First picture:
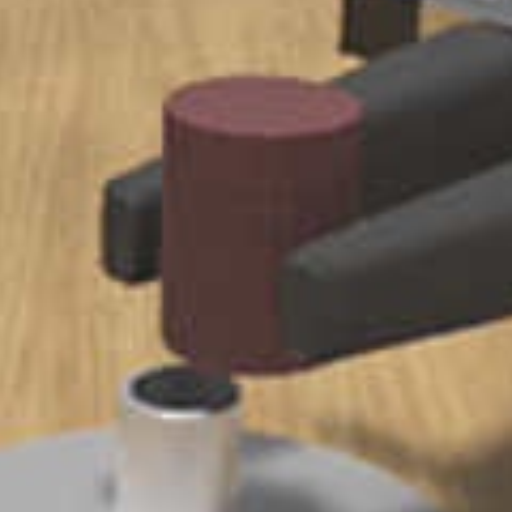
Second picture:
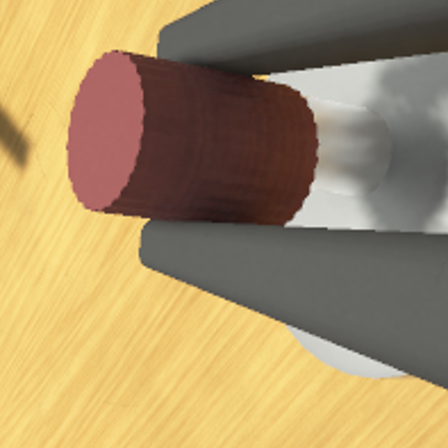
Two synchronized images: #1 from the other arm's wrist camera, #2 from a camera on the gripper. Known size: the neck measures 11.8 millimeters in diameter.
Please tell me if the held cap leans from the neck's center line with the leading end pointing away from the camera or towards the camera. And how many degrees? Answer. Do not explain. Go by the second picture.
1 degree towards
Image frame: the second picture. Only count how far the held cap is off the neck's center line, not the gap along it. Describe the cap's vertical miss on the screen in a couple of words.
Too far down
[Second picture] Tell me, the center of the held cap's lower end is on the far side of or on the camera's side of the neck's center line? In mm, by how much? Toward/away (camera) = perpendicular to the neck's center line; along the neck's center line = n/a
6.7 mm to the camera's side
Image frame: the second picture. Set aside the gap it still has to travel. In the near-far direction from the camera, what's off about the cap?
It's too near the camera.
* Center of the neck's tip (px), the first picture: [180, 388]
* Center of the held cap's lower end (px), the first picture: [255, 336]
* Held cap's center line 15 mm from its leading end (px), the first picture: [260, 189]
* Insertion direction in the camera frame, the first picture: [-0.05, 0.80, 0.59]
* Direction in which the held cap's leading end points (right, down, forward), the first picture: [-0.03, 0.80, 0.60]
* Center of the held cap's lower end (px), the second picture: [271, 158]
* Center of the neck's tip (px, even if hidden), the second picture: [272, 136]
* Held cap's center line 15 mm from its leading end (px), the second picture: [166, 140]
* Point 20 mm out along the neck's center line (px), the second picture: [139, 113]
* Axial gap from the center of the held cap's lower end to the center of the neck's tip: 4.7 mm
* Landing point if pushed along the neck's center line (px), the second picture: [301, 163]
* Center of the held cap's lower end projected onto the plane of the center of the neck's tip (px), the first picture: [252, 380]
